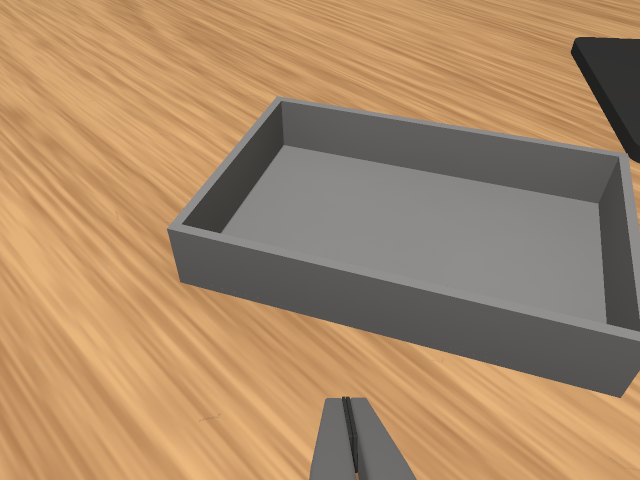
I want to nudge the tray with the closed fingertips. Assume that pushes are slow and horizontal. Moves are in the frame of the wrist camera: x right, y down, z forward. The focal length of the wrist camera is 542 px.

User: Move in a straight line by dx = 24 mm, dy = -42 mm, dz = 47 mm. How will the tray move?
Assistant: It slides along with almost no turn.

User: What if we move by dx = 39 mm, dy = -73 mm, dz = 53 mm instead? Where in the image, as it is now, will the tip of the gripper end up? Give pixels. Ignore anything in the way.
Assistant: [437, 187]

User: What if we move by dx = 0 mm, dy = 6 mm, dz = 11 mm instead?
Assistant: [344, 419]
